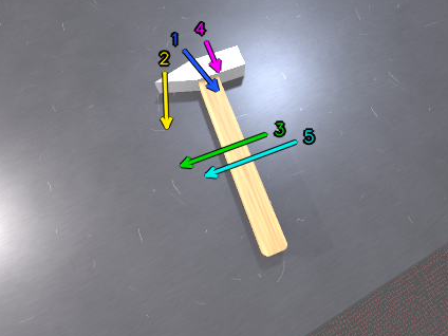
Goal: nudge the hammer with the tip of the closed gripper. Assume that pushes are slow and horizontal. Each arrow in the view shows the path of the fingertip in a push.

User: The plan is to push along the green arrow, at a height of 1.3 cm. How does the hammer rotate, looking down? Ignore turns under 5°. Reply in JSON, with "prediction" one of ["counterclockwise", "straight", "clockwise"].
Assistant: {"prediction": "clockwise"}
